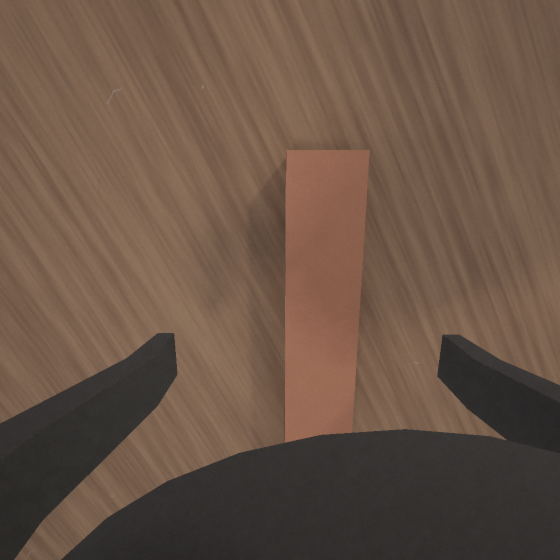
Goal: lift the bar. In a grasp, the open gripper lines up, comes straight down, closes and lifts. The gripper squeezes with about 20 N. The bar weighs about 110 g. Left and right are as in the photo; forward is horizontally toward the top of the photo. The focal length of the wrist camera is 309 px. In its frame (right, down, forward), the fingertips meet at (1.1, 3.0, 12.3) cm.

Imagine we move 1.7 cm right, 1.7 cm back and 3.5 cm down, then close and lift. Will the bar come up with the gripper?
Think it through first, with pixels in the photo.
Open fingertips: (233, 353) and (434, 354)
Their height above the table: 1.2 cm
Way in: clear.
The fingers overlap it by 0.8 cm from their tips.
Width at the pads: 3.5 cm
Once gripped, the pads press on it head-on.
Weight: about 110 g
Center of mass: (319, 335), 1.0 cm horizontally from the middle of where it's gripped
The pads can hold that.
Answer: Yes.
